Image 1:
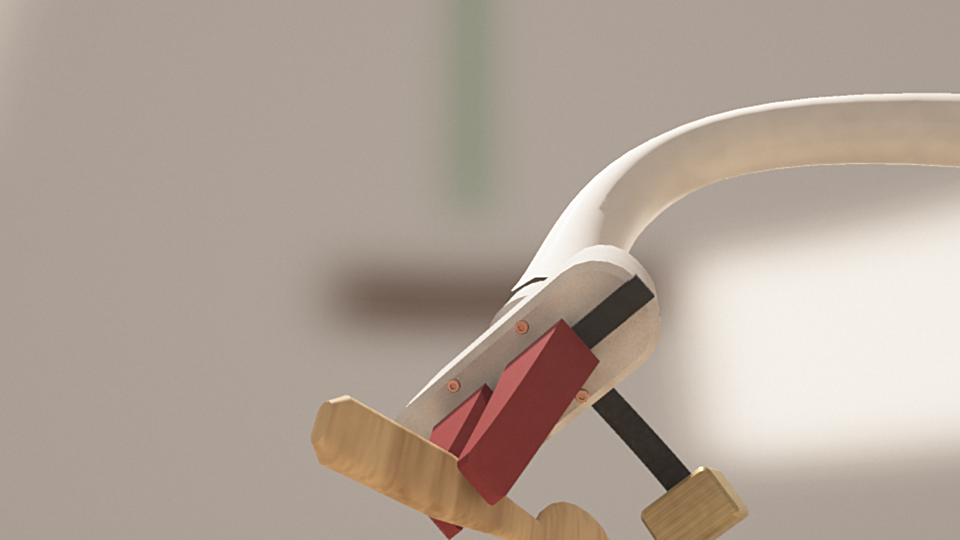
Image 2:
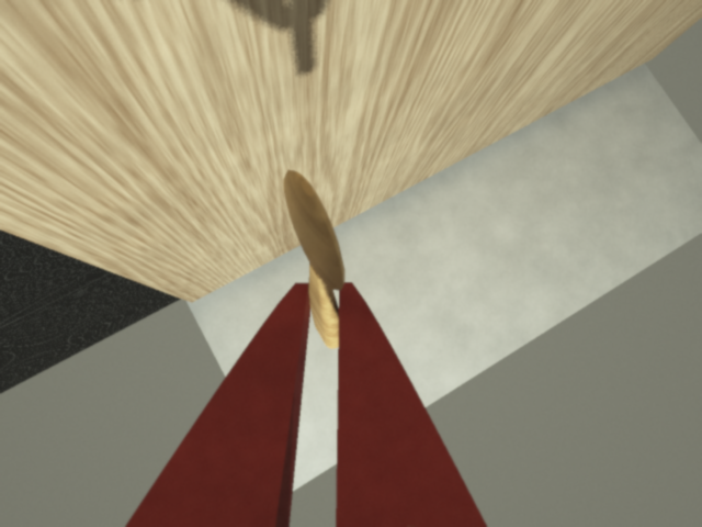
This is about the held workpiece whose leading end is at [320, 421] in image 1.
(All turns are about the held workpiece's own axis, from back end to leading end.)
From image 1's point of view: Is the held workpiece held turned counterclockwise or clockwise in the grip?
Clockwise
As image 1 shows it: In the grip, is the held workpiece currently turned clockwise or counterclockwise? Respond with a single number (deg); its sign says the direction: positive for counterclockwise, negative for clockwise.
-30
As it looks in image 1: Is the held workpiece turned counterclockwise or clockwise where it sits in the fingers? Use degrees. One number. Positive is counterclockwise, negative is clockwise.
-30
